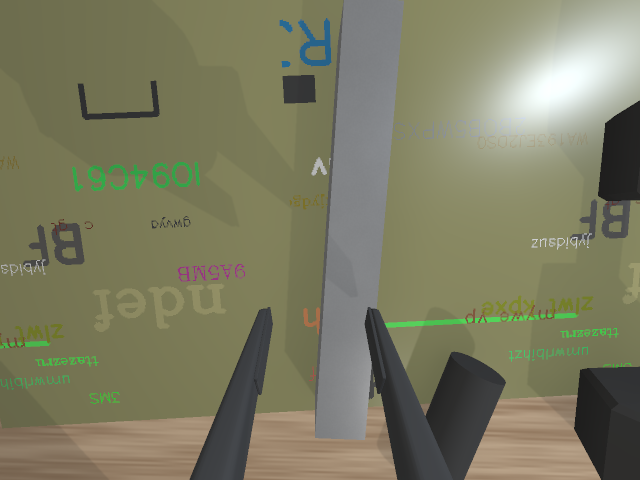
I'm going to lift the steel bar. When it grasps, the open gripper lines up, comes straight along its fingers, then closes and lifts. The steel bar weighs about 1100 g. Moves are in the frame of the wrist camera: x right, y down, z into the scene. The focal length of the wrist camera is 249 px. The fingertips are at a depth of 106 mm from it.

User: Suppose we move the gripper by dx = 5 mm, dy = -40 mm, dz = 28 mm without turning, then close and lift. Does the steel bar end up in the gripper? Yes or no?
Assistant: No

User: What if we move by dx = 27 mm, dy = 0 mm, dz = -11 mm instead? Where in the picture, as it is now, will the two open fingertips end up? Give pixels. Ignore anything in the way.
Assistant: (338, 324) and (442, 324)
